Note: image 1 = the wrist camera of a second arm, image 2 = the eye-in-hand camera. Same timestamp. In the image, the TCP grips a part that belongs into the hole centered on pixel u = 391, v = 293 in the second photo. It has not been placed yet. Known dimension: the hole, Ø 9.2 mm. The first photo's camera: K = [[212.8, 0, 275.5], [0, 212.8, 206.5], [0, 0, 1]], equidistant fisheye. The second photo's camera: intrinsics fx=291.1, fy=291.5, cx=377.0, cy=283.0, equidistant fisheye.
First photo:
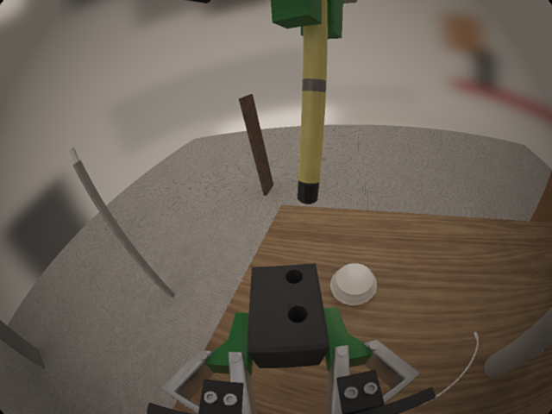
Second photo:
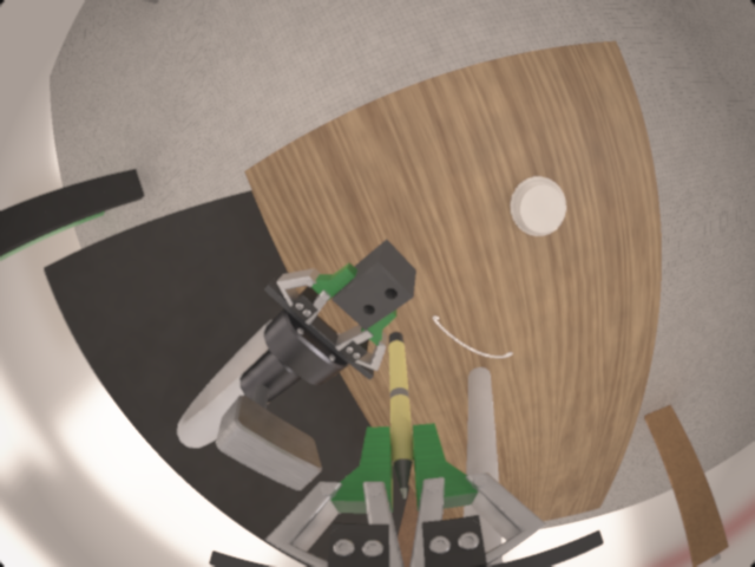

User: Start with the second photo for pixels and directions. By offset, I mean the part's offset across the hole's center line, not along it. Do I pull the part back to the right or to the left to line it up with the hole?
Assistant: left
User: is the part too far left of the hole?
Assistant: no
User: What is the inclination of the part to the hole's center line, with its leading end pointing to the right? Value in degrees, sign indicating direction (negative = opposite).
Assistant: -8
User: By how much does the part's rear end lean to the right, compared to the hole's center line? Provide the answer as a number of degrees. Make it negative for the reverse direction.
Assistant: 8
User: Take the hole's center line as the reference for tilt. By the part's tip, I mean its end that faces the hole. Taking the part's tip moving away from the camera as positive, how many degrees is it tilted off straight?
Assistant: 4°
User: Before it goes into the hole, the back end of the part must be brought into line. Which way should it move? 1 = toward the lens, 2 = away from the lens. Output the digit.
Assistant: 2
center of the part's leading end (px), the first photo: (307, 200)
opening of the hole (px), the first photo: (294, 276)
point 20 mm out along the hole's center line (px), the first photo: (294, 251)
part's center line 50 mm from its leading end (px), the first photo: (314, 71)
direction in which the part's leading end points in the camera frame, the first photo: [-0.01, 0.88, 0.48]
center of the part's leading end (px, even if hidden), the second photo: (395, 336)
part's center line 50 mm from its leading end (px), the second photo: (400, 406)
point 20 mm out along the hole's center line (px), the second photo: (387, 310)
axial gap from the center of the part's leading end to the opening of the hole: 4.38 cm
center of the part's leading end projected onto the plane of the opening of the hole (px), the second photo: (403, 295)
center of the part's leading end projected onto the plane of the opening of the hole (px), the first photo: (304, 267)
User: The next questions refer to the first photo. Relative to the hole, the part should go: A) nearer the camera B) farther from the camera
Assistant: A
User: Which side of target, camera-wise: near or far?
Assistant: Far.
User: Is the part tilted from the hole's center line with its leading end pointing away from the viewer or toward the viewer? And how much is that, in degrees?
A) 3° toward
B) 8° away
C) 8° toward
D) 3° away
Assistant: C
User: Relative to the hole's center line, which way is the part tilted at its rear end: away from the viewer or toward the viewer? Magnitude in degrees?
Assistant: away, 8°
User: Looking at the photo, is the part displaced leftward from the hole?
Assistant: No
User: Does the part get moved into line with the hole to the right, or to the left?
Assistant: left
